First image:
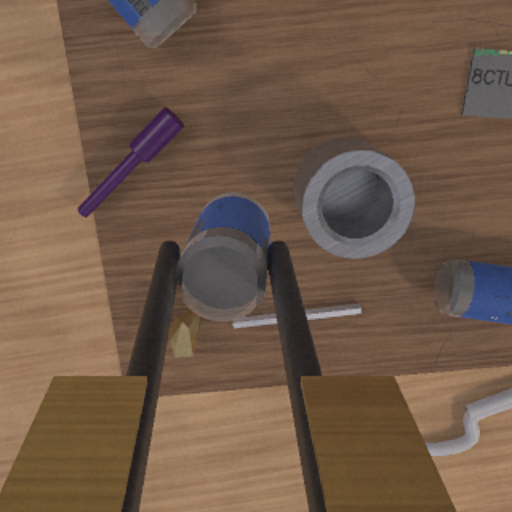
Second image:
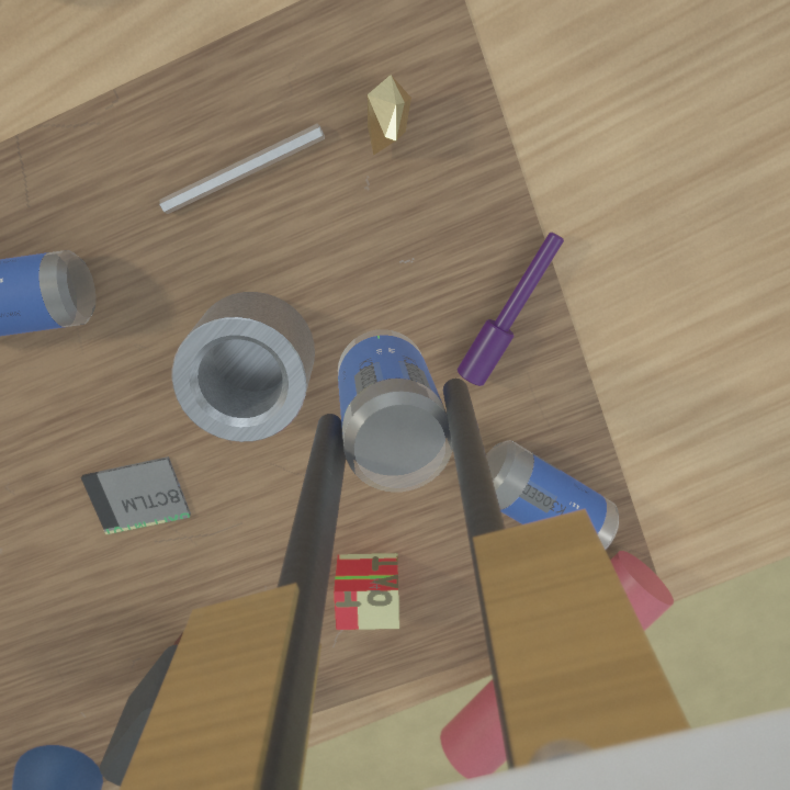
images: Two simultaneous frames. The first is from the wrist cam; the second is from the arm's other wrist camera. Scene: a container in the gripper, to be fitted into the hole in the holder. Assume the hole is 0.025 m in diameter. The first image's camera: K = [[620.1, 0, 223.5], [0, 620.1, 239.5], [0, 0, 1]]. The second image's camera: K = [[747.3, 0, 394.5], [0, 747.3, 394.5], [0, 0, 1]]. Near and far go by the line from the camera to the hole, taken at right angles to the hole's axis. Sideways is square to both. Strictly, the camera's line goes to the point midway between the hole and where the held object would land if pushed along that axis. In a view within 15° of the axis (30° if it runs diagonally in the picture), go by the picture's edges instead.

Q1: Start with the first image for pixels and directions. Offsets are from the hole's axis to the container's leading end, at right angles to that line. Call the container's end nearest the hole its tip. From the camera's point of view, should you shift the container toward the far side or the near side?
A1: The far side
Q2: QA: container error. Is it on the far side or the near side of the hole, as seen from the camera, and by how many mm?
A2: Near side, 18 mm
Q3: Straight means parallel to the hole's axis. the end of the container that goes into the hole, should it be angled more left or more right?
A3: left
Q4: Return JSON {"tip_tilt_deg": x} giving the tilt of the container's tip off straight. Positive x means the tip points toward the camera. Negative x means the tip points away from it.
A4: {"tip_tilt_deg": -2}
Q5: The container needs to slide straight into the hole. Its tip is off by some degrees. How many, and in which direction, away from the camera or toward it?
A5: 2 degrees, away from the camera.
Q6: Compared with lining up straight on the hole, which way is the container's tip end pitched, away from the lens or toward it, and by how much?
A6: Away from the lens, 2°
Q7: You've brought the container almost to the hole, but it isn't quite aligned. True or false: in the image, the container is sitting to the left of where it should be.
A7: True
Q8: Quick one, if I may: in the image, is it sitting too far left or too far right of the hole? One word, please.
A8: left
